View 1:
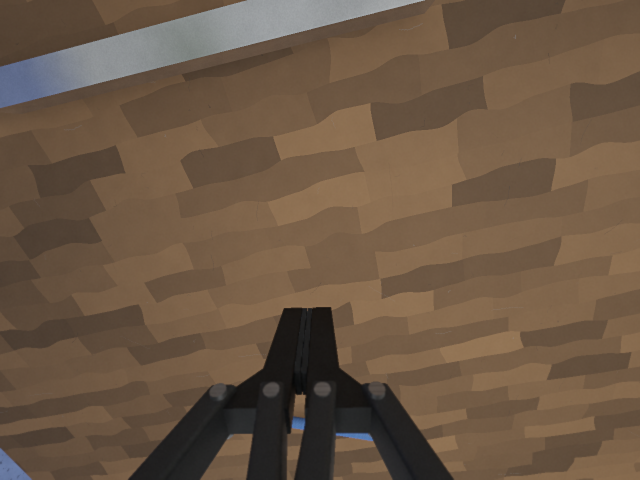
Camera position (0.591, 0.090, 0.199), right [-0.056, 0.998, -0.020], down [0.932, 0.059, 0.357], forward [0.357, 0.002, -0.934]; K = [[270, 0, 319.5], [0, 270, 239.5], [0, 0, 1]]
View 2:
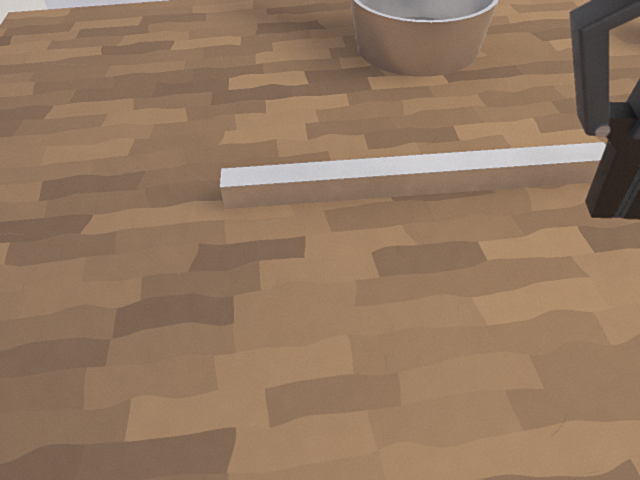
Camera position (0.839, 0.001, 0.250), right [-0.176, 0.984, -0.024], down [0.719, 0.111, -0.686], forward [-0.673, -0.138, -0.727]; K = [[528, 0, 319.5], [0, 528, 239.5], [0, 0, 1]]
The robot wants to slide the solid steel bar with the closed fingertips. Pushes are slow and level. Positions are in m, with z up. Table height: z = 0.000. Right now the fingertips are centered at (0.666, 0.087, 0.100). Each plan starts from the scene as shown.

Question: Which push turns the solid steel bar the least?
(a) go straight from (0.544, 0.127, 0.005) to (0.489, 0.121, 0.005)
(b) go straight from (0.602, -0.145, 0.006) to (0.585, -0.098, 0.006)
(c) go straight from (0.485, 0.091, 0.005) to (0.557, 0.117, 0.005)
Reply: (b)
